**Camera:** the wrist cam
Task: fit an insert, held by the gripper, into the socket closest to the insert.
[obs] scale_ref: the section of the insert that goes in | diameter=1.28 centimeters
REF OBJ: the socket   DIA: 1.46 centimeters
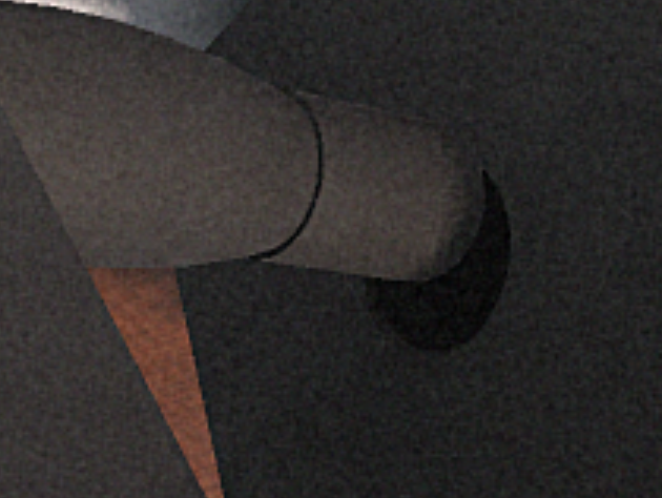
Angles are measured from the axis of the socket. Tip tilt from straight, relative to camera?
3° away from the camera.
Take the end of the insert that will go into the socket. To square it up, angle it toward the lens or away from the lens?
Toward the lens
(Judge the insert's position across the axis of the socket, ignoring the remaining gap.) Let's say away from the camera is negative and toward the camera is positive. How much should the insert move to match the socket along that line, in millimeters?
+2 mm
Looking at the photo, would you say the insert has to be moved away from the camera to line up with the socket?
No
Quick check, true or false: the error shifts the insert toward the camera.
False
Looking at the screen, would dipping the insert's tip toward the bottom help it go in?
Yes
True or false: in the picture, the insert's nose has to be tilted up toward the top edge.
False
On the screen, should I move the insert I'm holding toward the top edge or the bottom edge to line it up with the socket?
bottom
